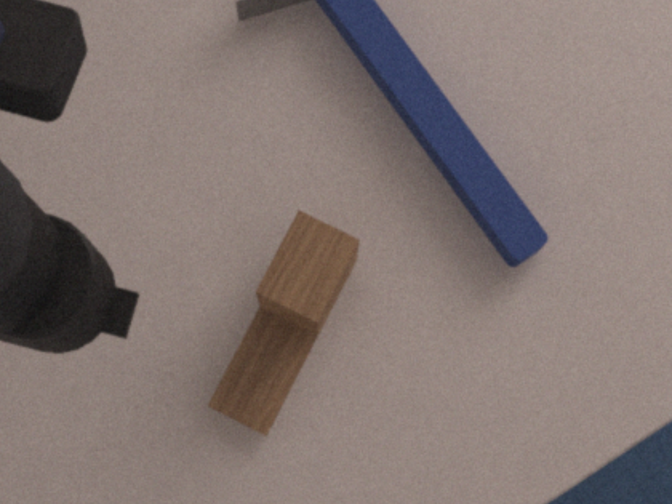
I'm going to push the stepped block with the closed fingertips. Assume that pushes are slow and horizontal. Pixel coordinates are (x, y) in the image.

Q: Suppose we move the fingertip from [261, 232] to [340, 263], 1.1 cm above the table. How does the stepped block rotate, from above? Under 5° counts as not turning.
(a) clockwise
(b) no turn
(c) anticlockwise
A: a
